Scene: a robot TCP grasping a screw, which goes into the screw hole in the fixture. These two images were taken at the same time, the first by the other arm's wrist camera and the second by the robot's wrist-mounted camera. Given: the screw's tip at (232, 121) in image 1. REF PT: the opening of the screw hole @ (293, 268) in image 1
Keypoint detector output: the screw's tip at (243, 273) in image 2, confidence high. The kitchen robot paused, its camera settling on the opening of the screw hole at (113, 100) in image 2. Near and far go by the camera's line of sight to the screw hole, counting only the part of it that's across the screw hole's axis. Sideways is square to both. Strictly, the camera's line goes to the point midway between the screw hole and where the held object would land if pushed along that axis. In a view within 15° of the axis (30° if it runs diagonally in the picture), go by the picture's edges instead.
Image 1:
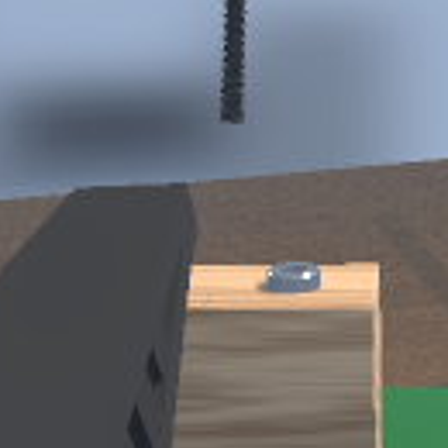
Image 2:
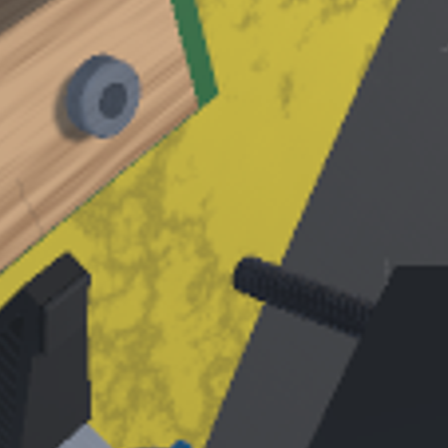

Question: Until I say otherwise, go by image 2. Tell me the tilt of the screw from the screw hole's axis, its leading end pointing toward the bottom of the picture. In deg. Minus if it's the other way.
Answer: +4
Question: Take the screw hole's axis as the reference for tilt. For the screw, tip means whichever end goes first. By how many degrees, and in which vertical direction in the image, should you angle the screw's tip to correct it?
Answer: 4° up
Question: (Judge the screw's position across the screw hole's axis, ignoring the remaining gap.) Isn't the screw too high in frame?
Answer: No
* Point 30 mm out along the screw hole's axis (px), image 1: (288, 89)
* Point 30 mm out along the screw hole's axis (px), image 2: (315, 189)
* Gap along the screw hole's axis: 25.7 mm
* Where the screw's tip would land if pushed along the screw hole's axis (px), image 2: (77, 187)
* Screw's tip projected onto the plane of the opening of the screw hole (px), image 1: (238, 280)
